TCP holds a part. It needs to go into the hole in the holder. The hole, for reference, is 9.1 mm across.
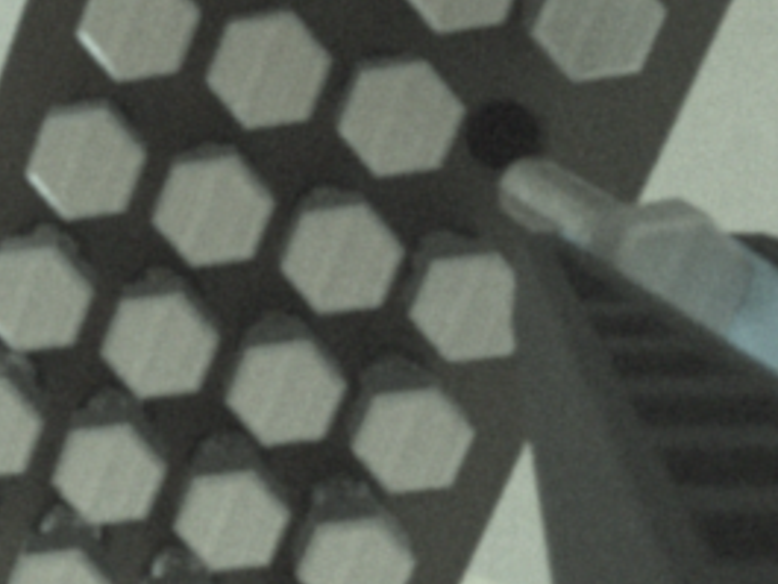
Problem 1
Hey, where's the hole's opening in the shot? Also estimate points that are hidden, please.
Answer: [504, 137]

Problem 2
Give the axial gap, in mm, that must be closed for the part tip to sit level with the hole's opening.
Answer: 12.6 mm

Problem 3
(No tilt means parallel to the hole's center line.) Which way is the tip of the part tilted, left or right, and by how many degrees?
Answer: Left, 6 degrees

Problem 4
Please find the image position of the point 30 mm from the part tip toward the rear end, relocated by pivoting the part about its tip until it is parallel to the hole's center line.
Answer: [602, 268]

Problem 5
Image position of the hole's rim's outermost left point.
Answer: [467, 136]

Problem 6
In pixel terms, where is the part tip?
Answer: [531, 190]

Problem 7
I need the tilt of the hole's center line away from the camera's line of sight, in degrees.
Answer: 17°

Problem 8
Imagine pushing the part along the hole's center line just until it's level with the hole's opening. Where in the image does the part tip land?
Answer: [508, 164]

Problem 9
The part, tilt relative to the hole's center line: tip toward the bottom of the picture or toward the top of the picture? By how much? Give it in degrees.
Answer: Down, 2°

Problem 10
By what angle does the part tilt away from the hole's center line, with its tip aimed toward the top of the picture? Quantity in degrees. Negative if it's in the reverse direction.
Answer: -2

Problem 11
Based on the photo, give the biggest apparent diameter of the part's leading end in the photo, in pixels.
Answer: 66 px

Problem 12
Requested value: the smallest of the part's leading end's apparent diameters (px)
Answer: 62 px

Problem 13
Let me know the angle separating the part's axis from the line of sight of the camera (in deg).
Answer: 23°

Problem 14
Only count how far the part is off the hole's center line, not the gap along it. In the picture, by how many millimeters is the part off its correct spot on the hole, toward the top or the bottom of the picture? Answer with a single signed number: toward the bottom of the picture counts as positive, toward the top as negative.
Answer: +3.5 mm

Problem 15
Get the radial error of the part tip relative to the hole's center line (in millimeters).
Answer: 3.5 mm

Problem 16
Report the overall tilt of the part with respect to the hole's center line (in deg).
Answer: 7°
